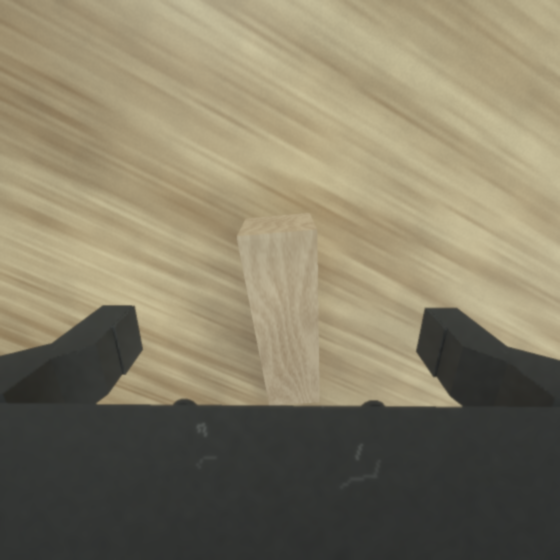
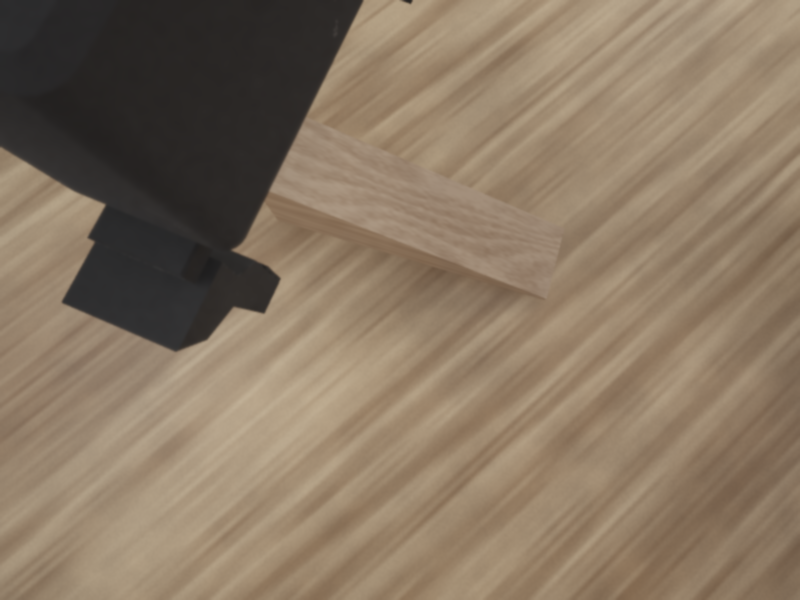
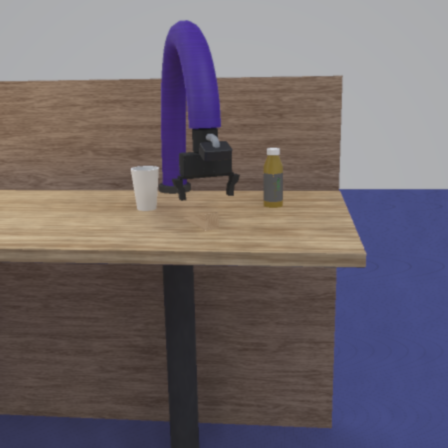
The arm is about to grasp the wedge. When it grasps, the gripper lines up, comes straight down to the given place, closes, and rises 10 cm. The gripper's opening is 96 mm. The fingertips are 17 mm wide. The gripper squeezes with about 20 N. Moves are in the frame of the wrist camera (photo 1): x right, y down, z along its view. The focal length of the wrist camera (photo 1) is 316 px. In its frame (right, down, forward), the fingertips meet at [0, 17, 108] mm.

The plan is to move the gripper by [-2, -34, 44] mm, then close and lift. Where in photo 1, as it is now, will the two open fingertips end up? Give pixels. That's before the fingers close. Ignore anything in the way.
[176, 242] and [375, 244]

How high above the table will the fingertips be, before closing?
11 mm

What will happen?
It's held firmly, and lifts cleanly.

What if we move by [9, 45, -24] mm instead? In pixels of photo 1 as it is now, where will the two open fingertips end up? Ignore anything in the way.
[132, 511] and [493, 513]

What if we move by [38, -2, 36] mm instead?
[257, 311] and [468, 312]

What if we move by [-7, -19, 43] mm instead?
[165, 275] and [366, 277]

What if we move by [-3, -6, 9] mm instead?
[142, 307] and [401, 309]

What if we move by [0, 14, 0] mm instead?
[139, 369] and [419, 371]

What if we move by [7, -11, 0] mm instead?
[161, 295] and [441, 297]

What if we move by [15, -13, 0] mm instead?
[184, 290] and [464, 292]
